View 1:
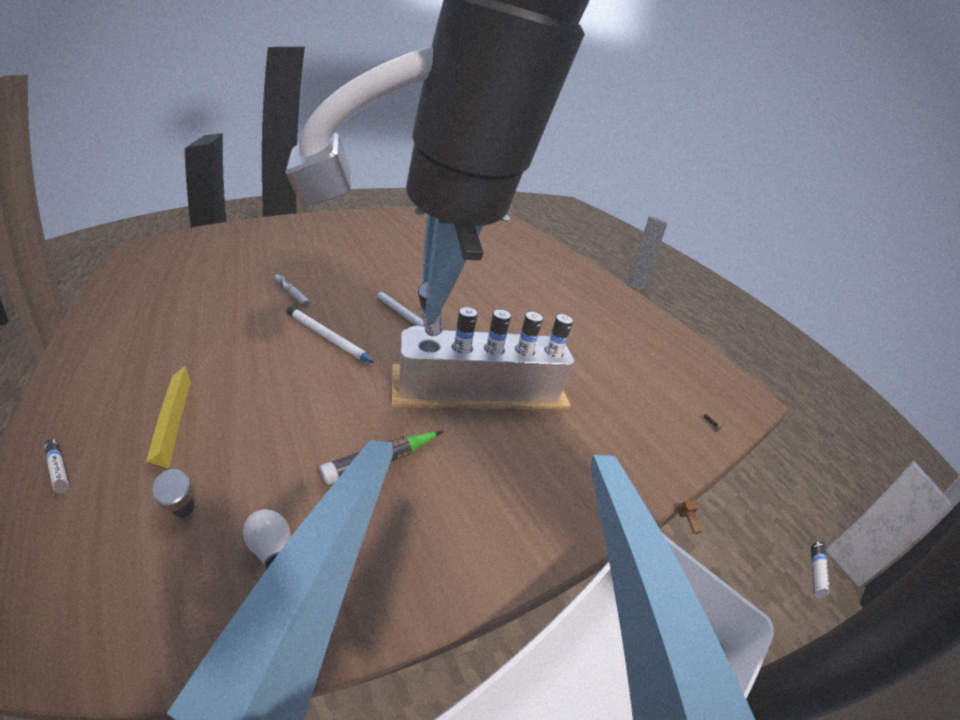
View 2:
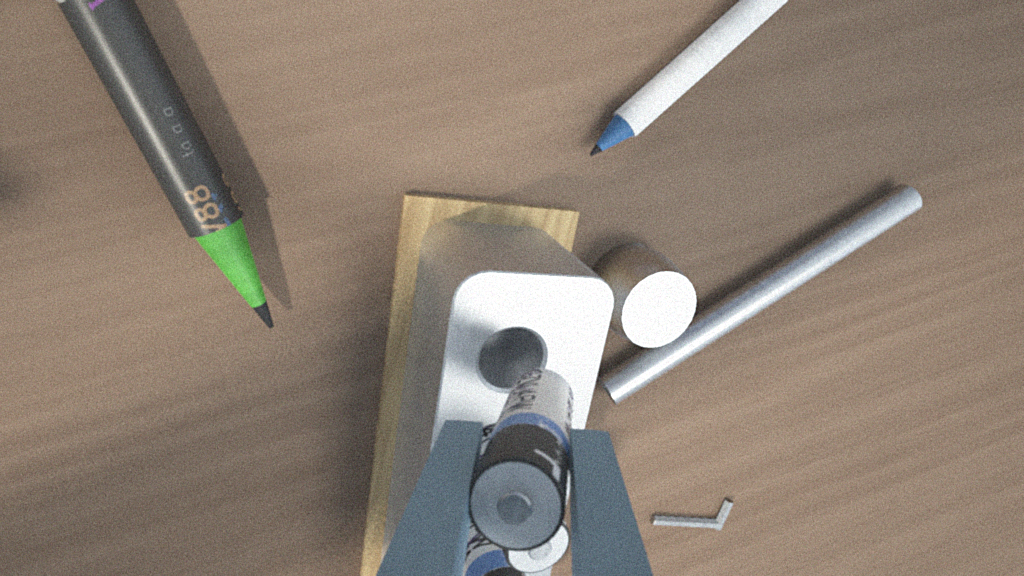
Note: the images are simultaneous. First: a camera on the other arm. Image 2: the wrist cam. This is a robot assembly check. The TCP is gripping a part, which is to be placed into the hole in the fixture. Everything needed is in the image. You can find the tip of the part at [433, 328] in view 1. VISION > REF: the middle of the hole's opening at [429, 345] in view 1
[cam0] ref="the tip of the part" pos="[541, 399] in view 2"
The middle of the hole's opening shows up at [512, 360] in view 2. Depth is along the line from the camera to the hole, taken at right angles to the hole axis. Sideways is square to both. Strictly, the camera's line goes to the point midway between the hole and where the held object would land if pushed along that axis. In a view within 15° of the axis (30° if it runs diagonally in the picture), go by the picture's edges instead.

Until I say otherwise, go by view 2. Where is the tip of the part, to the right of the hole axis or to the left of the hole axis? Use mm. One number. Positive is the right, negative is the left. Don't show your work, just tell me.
0.7
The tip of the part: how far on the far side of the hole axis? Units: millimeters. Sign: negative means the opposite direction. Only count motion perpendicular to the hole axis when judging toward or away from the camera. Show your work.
View 2: tip at [541, 399], hole at [512, 360]
View 1: tip at [433, 328], hole at [429, 345]
Let g be the gap along the axis, d the offset away from view 2's camera, and s the offset to the right in view 2
s ≈ 0.7 mm
In view 2 it looks 10.6 mm out along the axis: 0.55 g + 0.83 d = 10.6
In view 1 it looks 13.2 mm out along the axis: 0.82 g + 0.4 d + 0.4 s = 13.2
Solving: g = 14.1 mm, d = 3.4 mm
Answer: 3.4
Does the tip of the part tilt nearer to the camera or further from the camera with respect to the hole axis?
further
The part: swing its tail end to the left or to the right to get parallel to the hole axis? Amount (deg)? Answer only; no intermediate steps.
13° right
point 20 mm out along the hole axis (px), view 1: [431, 323]
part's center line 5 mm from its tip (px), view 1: [433, 325]
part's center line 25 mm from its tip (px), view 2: [531, 441]
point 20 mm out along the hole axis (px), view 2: [541, 405]
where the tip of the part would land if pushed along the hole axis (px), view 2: [521, 368]
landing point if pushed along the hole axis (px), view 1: [432, 344]
